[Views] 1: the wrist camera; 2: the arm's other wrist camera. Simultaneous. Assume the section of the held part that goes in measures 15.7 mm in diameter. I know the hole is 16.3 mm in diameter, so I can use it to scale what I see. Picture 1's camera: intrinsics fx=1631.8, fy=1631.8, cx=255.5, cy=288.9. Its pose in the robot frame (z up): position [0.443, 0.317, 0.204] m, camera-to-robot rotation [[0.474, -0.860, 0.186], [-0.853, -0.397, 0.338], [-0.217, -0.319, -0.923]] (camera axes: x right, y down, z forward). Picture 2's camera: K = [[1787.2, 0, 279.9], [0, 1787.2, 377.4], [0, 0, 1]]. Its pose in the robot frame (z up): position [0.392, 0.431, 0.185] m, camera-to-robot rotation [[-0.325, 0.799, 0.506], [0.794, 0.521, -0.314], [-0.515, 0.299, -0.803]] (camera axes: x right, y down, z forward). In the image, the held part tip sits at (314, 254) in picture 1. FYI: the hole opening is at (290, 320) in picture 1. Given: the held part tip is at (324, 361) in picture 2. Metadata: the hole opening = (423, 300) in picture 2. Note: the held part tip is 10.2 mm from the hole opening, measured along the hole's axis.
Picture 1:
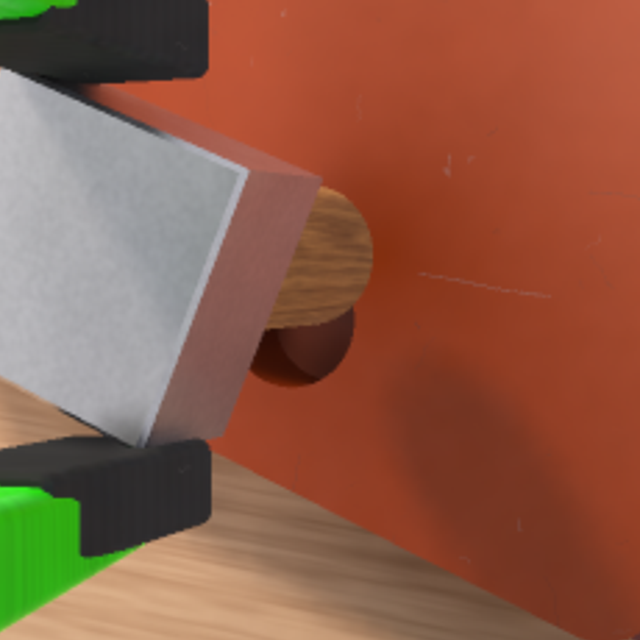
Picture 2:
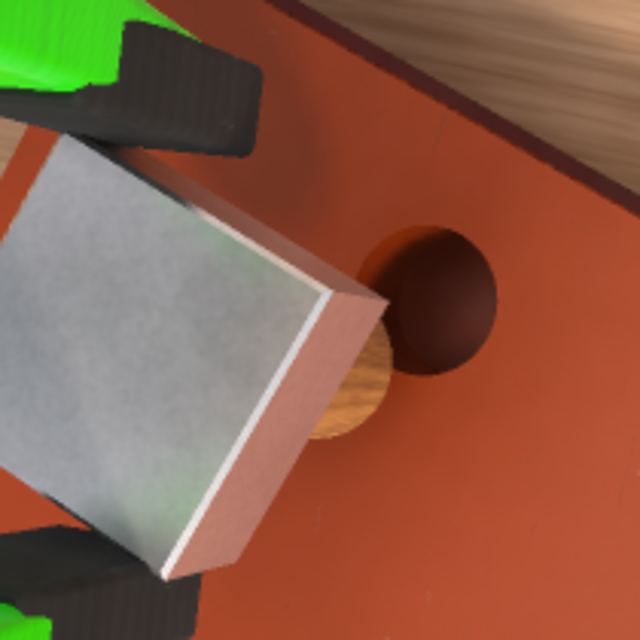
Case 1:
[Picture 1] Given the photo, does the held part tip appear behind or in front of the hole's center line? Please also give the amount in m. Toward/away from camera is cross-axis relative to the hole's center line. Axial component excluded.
0.0067 m in front

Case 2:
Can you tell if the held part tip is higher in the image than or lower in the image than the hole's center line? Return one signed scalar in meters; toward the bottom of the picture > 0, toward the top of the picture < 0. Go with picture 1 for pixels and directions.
-0.0076

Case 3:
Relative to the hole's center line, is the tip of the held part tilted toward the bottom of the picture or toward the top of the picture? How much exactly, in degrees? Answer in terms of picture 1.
1 degree up

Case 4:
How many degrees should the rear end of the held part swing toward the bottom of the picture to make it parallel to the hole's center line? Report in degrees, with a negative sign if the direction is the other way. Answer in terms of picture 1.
-1

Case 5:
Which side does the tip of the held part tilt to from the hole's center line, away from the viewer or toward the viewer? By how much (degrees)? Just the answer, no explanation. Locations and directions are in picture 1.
3 degrees toward

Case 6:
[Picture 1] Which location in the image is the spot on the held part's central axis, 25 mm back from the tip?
(218, 254)

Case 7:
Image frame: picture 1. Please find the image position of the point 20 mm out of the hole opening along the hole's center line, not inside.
(226, 323)

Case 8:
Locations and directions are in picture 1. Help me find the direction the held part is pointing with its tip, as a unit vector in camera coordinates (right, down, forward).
[0.41, -0.02, 0.91]

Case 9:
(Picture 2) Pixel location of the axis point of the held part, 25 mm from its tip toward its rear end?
(242, 357)

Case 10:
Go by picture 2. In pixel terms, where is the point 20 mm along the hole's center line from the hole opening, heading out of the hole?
(363, 292)

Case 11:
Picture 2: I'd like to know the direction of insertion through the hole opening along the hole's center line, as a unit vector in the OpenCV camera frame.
[0.37, 0.00, 0.93]

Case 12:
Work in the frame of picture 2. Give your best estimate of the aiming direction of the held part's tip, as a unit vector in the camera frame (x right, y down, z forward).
[0.32, 0.01, 0.95]

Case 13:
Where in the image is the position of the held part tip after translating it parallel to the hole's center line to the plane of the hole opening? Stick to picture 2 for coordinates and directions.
(356, 362)

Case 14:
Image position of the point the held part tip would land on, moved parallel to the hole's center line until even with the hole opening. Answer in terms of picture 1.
(343, 256)

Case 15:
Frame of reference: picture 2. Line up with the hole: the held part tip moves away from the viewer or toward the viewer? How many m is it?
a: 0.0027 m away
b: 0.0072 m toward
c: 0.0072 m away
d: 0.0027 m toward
b

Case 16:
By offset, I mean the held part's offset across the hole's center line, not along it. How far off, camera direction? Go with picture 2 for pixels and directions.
7.2 mm too far from the camera.
